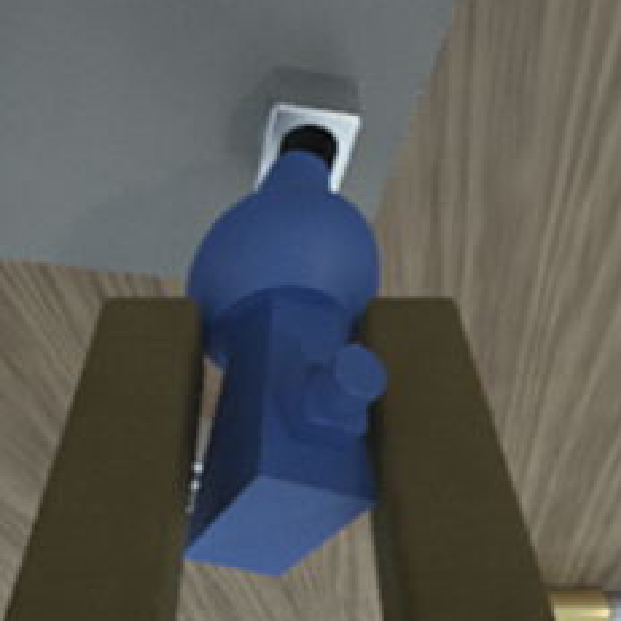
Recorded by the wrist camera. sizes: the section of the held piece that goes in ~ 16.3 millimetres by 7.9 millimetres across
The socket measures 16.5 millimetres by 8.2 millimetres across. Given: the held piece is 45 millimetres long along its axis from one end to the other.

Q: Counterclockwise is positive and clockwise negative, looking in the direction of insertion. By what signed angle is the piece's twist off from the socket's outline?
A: -13°

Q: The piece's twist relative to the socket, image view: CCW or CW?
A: CW

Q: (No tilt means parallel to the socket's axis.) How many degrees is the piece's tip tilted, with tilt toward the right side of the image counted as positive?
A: 3°

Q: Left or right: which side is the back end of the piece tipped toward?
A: Left

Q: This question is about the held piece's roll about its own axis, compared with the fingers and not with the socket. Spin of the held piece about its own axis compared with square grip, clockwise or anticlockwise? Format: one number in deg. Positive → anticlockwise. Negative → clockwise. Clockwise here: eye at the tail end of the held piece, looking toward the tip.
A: -24

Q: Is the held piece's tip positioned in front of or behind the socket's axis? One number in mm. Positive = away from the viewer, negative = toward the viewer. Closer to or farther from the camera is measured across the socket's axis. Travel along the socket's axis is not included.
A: -3.7

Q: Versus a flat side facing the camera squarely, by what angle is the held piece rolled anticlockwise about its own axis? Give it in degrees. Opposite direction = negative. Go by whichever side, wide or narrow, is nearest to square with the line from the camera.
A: -22

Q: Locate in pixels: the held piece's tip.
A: (284, 196)

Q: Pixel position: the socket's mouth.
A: (302, 172)

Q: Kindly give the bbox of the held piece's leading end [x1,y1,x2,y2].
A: [244, 151, 328, 236]

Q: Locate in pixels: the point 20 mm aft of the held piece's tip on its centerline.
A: (279, 318)

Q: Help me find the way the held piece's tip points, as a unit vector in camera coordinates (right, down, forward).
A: [0.03, -0.79, 0.61]

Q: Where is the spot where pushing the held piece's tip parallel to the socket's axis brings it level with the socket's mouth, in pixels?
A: (283, 152)
